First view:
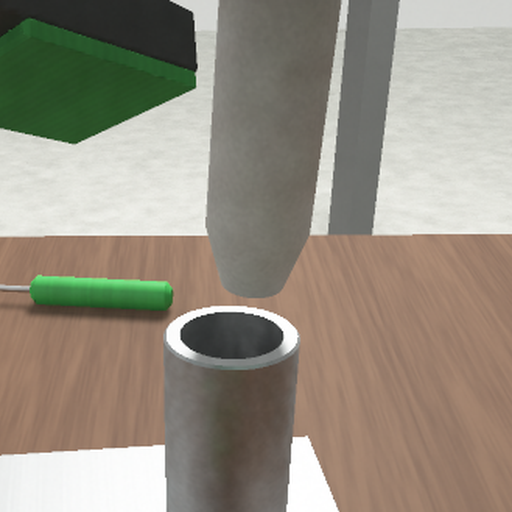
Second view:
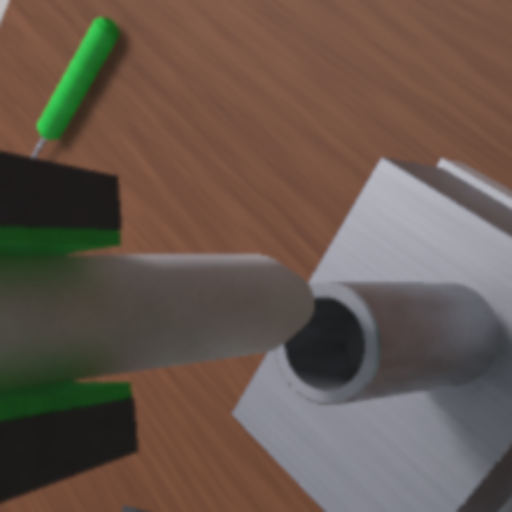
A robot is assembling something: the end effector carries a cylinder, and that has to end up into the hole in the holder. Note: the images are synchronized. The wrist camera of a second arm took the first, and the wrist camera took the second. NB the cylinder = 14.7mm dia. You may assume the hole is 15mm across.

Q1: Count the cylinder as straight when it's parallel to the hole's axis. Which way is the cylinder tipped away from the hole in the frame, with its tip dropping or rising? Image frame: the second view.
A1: rising

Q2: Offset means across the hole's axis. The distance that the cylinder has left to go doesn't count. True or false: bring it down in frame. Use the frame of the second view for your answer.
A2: True

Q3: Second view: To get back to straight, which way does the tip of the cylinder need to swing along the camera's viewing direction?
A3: Toward the camera

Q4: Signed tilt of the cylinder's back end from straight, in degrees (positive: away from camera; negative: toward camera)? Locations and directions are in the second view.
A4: -5°

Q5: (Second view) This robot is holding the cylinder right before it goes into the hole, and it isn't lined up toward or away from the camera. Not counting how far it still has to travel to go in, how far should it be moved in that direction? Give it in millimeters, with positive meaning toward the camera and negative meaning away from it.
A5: +2.3 mm
